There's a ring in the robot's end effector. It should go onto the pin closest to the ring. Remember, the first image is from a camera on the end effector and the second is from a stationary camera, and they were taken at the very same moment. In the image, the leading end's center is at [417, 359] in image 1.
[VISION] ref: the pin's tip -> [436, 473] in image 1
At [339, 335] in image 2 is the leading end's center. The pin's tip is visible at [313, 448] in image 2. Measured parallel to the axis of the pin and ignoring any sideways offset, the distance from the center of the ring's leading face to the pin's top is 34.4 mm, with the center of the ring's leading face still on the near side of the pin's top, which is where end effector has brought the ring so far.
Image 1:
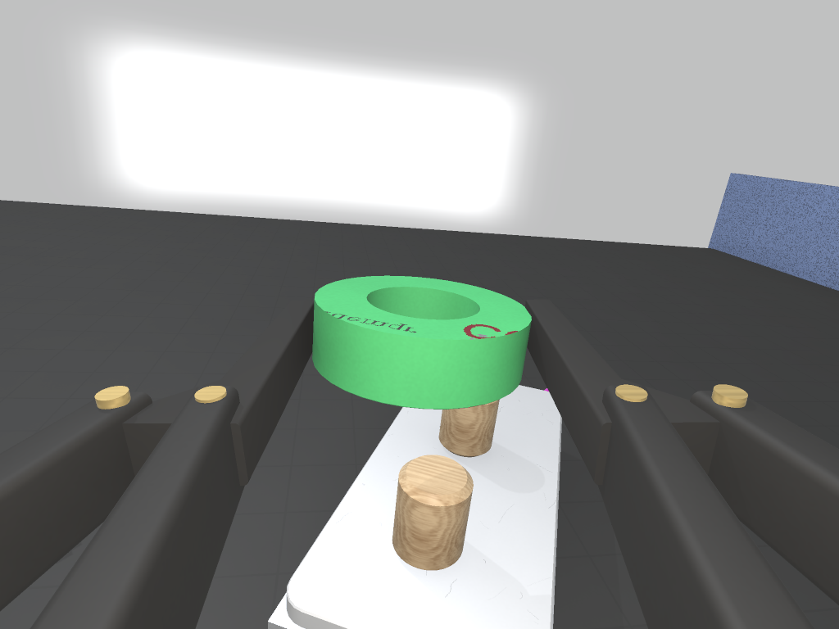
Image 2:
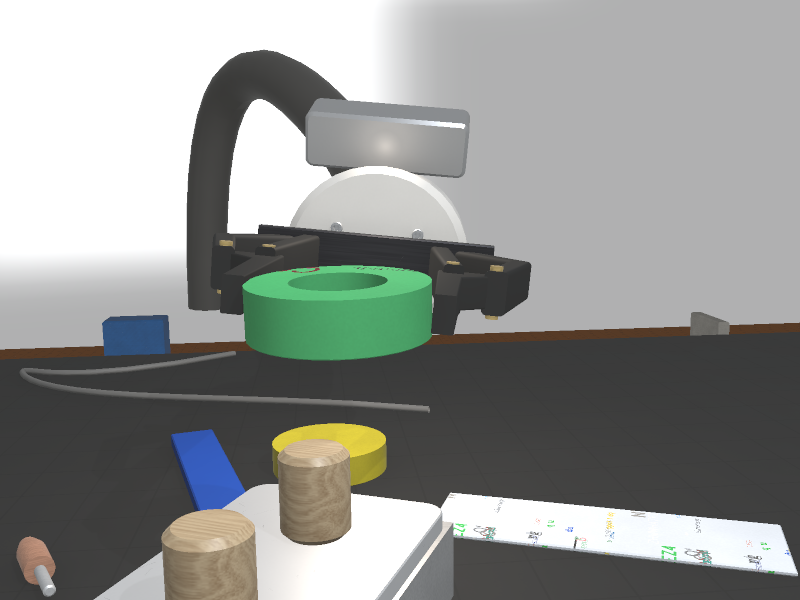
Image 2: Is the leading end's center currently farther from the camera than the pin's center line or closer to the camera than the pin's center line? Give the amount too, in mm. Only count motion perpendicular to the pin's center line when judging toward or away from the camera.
2 mm closer

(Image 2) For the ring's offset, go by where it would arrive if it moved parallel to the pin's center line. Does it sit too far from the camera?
No.

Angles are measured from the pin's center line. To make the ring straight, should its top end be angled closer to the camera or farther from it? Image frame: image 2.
It should be angled farther from the camera.

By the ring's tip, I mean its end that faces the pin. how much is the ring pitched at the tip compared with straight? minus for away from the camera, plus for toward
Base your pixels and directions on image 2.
-3.0°

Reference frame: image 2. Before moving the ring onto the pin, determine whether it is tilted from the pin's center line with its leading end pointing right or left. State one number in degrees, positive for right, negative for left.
0.4

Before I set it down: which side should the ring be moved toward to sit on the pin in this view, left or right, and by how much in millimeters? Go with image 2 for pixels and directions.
Left, 9 millimeters

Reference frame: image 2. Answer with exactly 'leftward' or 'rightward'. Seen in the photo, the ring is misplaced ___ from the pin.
rightward

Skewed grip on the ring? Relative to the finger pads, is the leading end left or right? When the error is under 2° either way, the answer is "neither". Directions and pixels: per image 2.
right
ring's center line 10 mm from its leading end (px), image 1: [421, 323]
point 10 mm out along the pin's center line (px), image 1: [440, 443]
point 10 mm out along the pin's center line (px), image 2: [312, 415]
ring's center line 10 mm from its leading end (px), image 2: [338, 301]
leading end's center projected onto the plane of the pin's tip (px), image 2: [342, 449]
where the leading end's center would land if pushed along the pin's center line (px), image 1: [405, 468]
